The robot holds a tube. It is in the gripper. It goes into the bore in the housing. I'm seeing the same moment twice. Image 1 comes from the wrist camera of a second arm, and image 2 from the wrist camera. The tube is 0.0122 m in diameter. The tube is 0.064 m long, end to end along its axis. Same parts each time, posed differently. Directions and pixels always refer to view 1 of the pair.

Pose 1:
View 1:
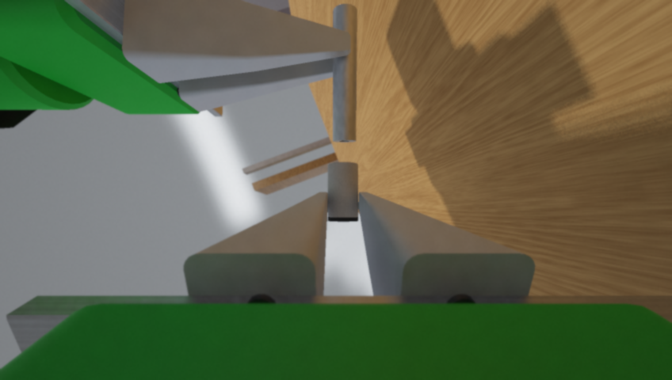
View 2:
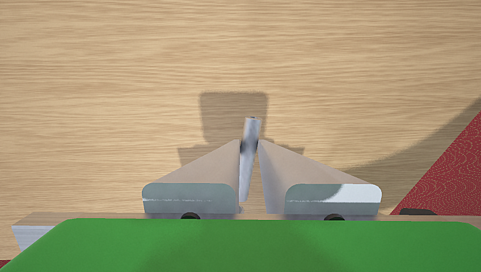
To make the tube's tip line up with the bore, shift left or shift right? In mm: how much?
left, 1 mm
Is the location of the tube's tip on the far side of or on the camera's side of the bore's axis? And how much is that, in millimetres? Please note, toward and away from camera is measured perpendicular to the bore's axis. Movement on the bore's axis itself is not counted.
camera's side, 5 mm
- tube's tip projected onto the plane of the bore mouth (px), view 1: (344, 162)

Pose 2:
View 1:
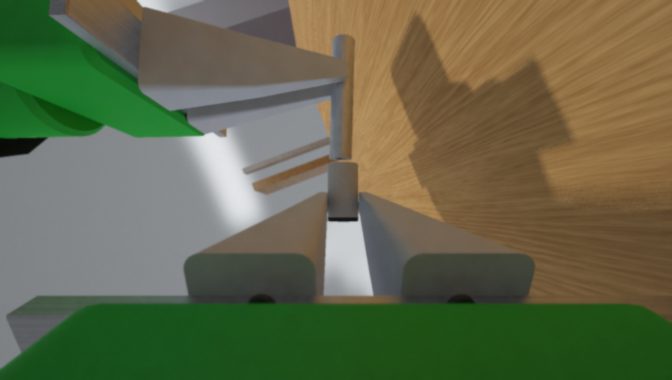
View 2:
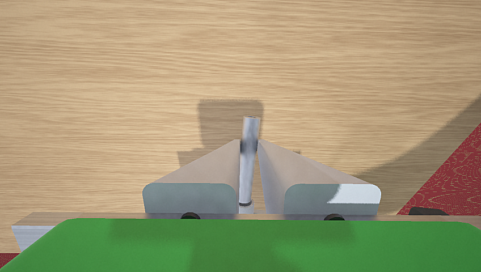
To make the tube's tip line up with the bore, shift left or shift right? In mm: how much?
right, 1 mm
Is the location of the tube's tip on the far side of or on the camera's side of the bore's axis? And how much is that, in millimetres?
far side, 1 mm
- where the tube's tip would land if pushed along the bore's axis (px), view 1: (340, 164)

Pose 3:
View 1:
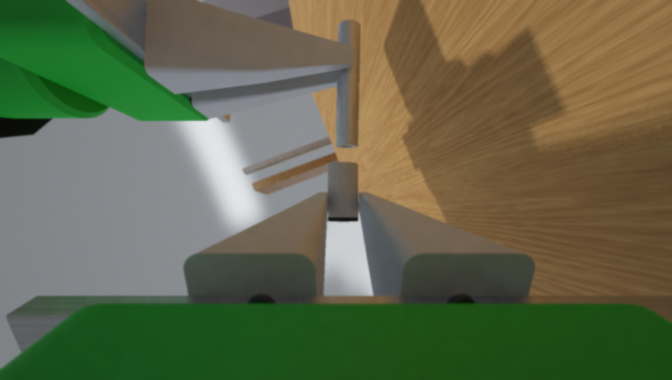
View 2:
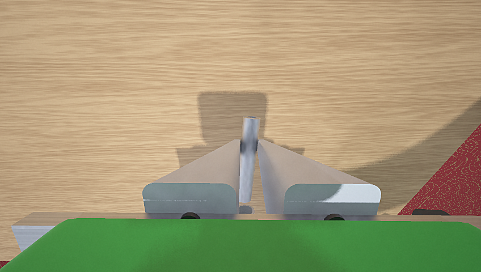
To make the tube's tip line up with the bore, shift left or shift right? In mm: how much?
left, 2 mm
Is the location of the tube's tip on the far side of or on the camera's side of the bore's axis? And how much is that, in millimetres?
far side, 1 mm
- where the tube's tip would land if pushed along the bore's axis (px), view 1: (347, 164)

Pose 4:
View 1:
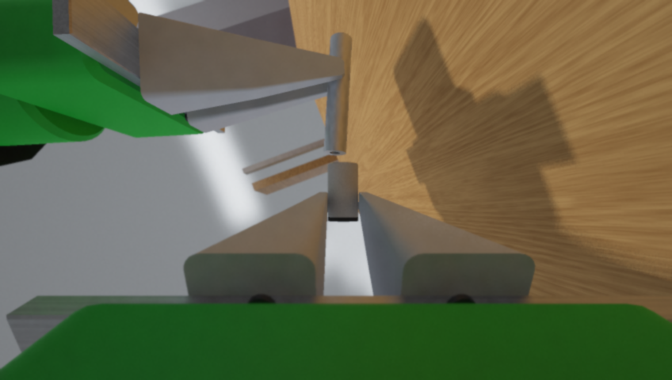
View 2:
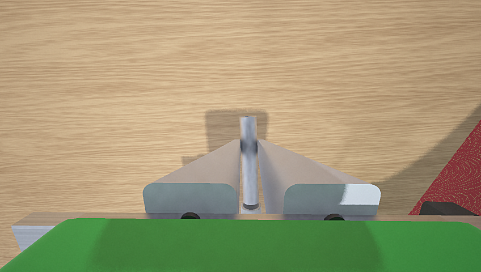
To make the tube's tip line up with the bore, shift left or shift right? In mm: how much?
right, 4 mm
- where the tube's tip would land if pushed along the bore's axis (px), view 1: (334, 164)
